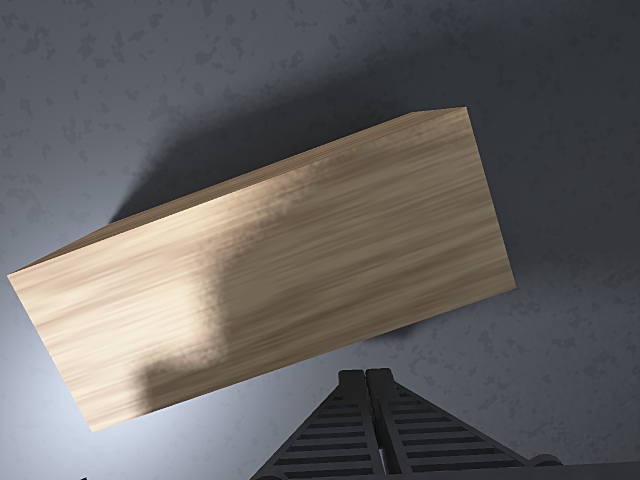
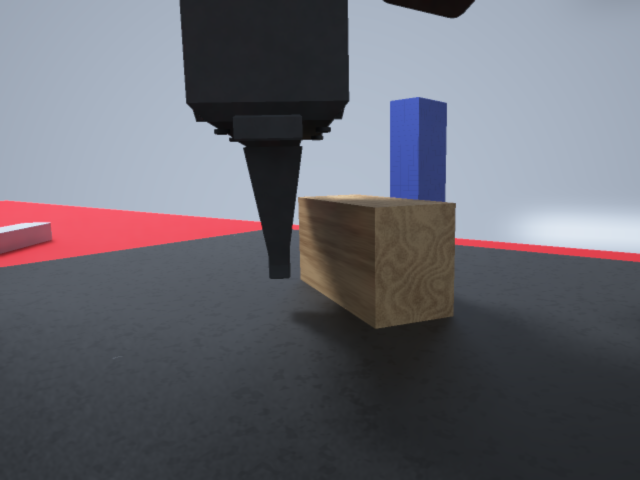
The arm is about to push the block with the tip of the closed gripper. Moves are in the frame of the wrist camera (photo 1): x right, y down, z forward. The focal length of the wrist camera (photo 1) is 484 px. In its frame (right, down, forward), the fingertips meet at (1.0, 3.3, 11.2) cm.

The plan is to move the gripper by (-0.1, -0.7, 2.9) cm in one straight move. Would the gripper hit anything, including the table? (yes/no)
yes

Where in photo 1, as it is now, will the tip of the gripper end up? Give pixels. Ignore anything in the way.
(353, 330)

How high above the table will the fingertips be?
-1.5 cm

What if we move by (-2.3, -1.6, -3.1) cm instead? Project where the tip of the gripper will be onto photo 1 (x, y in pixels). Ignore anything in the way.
(244, 341)

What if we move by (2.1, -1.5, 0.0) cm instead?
(455, 316)
